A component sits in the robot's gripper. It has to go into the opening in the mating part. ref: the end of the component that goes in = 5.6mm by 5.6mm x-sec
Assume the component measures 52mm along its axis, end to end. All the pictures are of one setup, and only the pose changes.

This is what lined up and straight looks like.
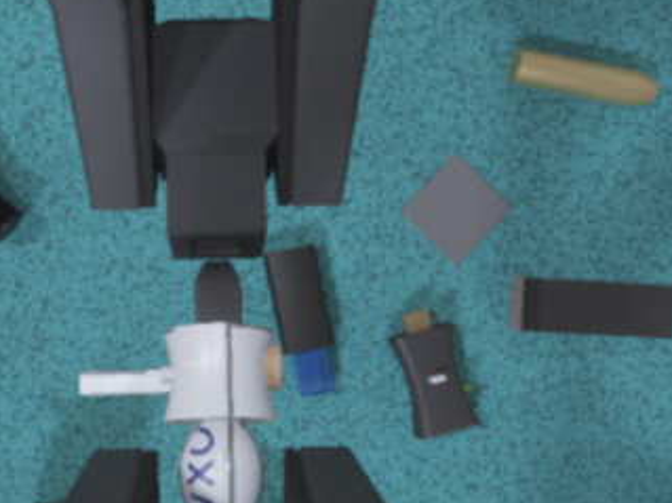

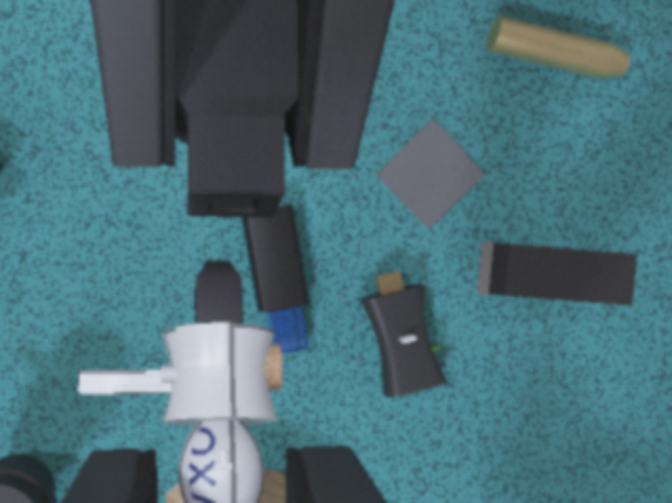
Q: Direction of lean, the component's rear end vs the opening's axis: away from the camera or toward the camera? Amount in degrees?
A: toward, 3 deg
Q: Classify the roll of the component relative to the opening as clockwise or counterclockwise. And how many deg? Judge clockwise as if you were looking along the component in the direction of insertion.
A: 0 deg
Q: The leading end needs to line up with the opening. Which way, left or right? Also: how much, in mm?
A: right, 2.1 mm
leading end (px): x=217, y=263
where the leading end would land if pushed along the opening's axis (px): x=217, y=200
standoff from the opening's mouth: 7.8 mm

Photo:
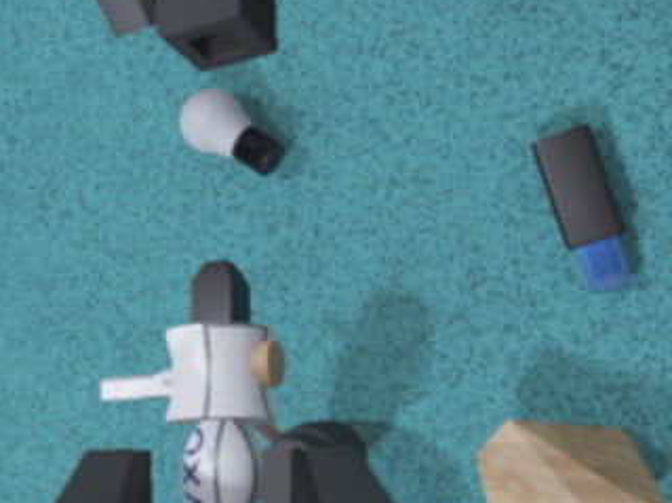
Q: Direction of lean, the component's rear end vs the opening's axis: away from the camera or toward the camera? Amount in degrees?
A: 0 deg
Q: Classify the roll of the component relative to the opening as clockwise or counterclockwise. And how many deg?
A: 0 deg
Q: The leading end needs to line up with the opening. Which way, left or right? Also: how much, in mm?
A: right, 0.2 mm
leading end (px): x=220, y=263
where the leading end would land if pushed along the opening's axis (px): x=216, y=46
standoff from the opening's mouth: 28.9 mm

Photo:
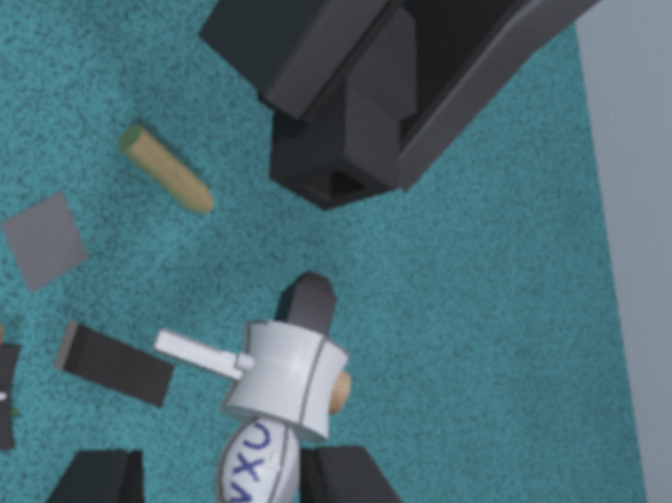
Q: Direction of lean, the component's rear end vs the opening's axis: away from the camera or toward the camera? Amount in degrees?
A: 0 deg
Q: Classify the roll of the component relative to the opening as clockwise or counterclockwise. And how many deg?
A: counterclockwise, 29 deg
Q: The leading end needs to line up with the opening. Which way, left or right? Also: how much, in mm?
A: right, 2.0 mm
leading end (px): x=314, y=276
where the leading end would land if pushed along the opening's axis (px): x=317, y=191
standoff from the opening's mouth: 11.7 mm

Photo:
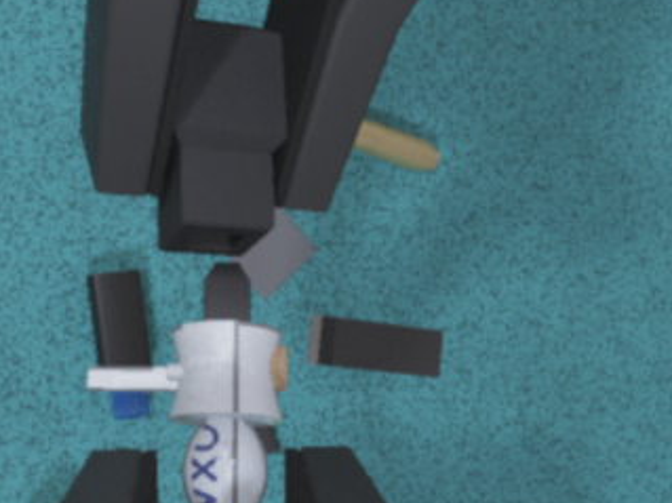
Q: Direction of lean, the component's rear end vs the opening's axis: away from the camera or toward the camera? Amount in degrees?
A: toward, 1 deg
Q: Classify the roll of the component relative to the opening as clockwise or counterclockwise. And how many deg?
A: counterclockwise, 18 deg
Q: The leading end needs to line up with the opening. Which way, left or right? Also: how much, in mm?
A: left, 1.4 mm
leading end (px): x=227, y=265
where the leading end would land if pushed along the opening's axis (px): x=226, y=240
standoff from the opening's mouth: 3.2 mm
